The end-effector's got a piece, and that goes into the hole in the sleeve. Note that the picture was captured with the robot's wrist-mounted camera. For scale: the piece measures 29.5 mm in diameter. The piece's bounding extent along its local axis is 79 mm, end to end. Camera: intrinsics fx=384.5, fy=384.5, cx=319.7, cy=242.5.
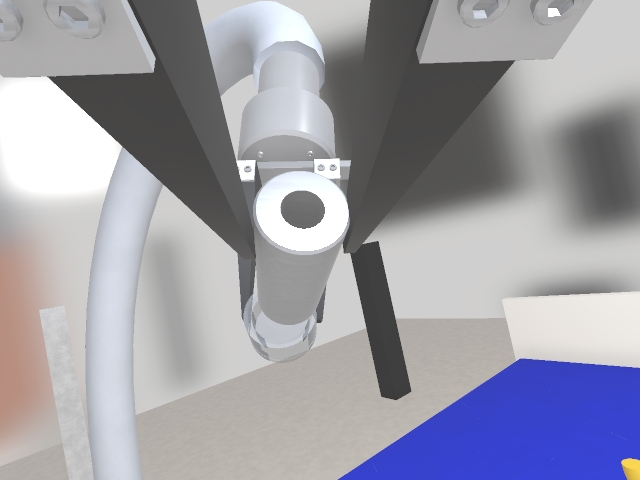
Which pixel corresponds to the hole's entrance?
(279, 313)
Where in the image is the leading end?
(288, 294)
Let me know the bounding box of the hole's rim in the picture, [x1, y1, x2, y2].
[251, 287, 308, 340]
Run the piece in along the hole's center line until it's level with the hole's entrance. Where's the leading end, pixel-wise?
(292, 318)
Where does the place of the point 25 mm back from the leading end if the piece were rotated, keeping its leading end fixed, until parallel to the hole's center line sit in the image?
(284, 267)
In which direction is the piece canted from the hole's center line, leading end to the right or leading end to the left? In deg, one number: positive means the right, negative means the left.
-5.4
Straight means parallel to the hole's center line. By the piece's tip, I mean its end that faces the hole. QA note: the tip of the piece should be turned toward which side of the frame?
Right
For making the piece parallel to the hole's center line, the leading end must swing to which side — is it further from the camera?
No
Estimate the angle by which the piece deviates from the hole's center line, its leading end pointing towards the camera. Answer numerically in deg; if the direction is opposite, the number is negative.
-10.4
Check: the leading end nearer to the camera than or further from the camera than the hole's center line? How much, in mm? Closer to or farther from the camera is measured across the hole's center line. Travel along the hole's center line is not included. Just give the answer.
5 mm nearer
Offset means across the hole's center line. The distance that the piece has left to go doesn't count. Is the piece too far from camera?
No
